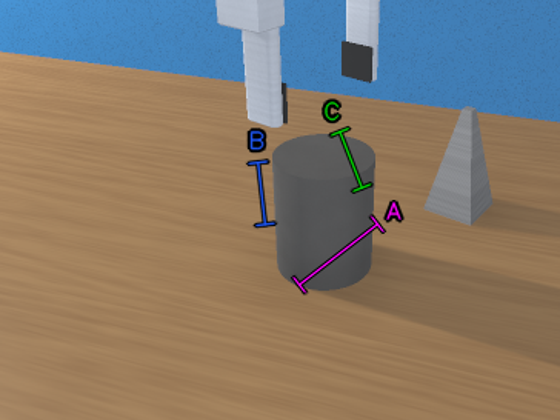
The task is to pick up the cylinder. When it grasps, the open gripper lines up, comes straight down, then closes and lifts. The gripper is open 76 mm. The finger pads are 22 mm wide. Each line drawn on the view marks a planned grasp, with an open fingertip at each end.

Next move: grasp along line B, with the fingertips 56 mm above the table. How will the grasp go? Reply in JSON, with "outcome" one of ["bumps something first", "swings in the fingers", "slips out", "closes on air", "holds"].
{"outcome": "slips out"}
